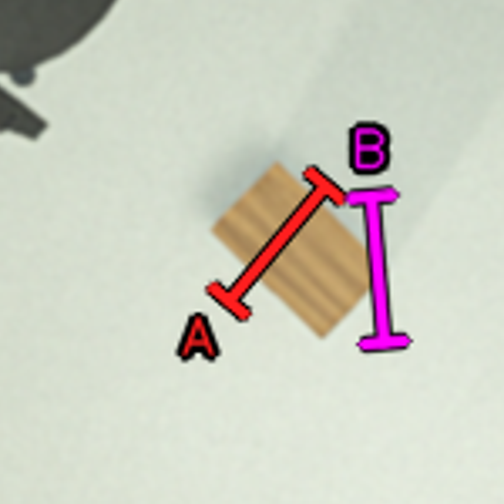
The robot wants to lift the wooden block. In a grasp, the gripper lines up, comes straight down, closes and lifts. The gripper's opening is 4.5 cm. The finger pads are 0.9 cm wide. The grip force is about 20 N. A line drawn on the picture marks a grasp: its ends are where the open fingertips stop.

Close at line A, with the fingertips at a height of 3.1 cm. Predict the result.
It's held firmly, and lifts cleanly.
